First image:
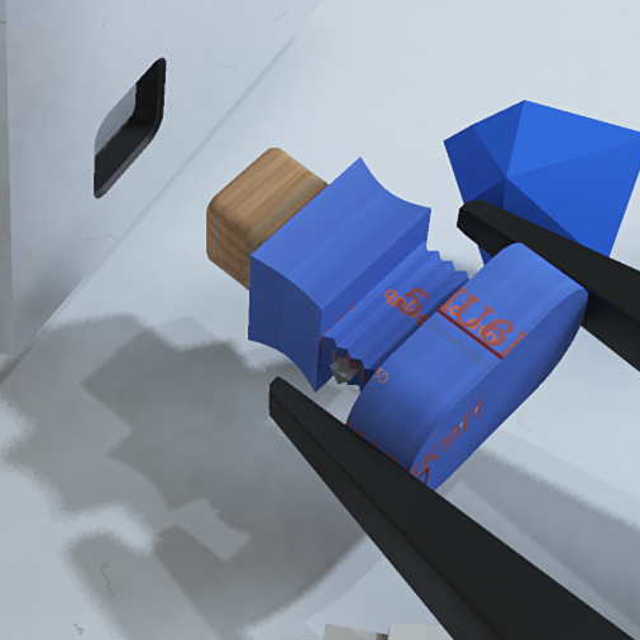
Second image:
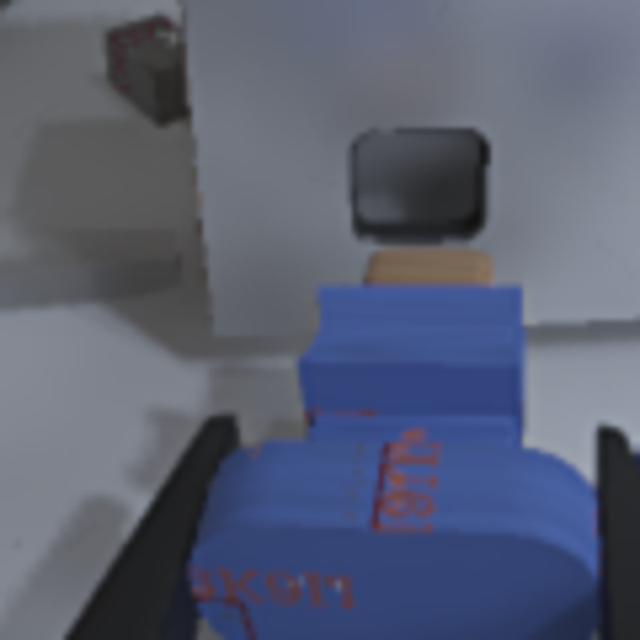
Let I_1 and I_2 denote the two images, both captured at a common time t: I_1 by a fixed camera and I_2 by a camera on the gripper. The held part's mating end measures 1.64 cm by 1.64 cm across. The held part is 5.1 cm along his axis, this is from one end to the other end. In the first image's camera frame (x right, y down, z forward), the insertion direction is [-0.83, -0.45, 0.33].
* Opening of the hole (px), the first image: (130, 128)
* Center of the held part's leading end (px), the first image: (240, 201)
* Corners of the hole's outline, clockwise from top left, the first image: (164, 54), (160, 128), (96, 201), (97, 128)
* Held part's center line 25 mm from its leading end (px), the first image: (362, 293)
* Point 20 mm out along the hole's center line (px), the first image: (237, 186)
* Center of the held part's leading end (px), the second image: (433, 296)
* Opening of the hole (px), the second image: (419, 188)
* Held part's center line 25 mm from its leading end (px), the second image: (415, 428)
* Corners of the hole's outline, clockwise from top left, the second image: (355, 135), (484, 132), (480, 237), (357, 242)
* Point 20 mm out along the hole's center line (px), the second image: (431, 272)
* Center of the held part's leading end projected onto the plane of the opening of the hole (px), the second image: (420, 209)
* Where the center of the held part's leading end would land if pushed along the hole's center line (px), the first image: (130, 142)

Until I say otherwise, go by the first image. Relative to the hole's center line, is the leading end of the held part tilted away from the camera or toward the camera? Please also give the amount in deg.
Away, 5.6°

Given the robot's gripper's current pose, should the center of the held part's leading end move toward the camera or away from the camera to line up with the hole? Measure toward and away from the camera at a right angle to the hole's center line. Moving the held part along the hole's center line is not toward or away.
Toward

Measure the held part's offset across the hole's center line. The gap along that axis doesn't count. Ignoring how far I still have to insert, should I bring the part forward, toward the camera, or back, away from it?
I should bring it forward.

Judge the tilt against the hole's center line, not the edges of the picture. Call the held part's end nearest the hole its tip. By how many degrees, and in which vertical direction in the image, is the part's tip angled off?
8.2° up

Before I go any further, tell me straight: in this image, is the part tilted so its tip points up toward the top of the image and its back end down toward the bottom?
Yes

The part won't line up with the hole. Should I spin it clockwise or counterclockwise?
Spin it 3.9° clockwise.

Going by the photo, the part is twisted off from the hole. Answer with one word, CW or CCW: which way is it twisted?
CCW

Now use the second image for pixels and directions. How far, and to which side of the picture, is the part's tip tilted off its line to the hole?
9.9° to the right

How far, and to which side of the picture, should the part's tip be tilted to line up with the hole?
9.9° to the left
